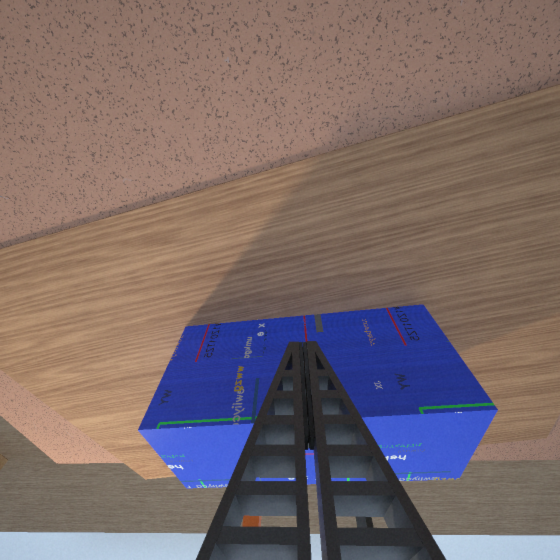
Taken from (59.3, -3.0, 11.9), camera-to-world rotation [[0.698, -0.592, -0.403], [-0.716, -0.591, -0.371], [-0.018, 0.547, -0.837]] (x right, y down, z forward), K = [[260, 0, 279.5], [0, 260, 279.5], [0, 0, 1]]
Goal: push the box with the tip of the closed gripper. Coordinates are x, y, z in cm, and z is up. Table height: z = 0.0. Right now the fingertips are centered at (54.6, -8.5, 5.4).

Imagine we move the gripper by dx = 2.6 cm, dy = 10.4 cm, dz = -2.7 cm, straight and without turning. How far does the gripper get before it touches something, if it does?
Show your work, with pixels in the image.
Path of the gripper's tip: (302, 348) to (94, 18)
Height above the table: 5.4 cm to 2.7 cm
Nothing is in the way.
Answer: All the way
